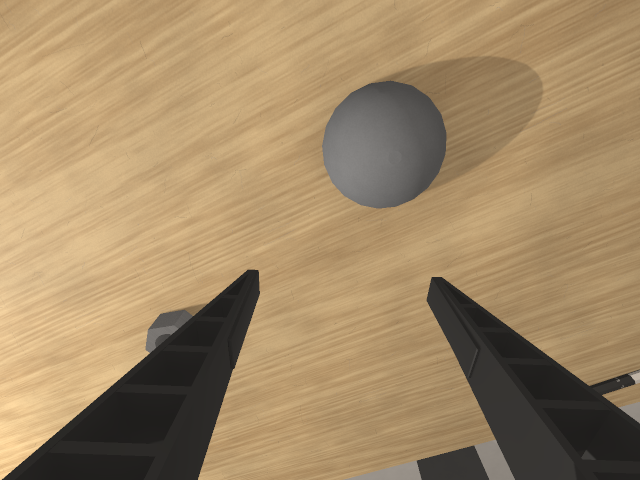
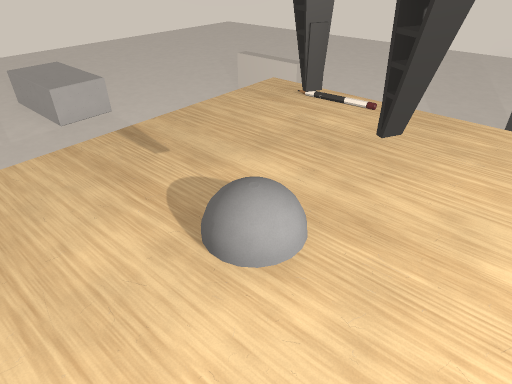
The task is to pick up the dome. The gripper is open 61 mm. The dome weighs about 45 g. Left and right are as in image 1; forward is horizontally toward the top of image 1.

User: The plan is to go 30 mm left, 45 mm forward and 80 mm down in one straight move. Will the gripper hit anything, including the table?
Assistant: Yes
